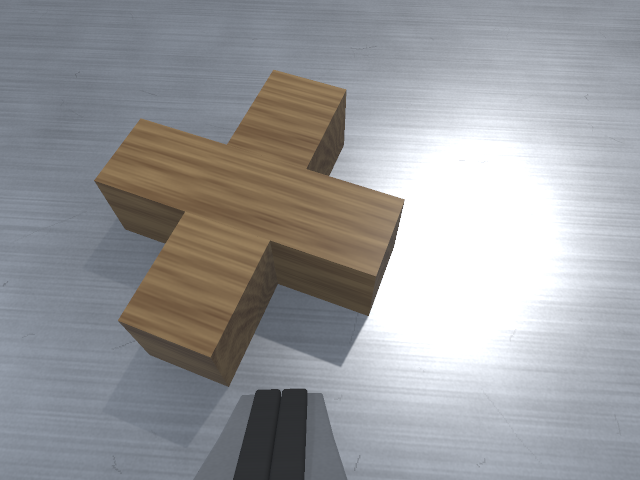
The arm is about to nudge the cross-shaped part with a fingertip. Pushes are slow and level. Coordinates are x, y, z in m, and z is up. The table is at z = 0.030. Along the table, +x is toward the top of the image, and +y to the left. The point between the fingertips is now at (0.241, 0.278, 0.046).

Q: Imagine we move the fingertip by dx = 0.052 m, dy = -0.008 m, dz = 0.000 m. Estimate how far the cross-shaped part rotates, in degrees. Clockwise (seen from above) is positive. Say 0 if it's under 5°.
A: -18

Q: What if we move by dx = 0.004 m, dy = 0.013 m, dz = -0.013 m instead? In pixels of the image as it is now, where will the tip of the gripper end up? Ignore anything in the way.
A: (240, 416)
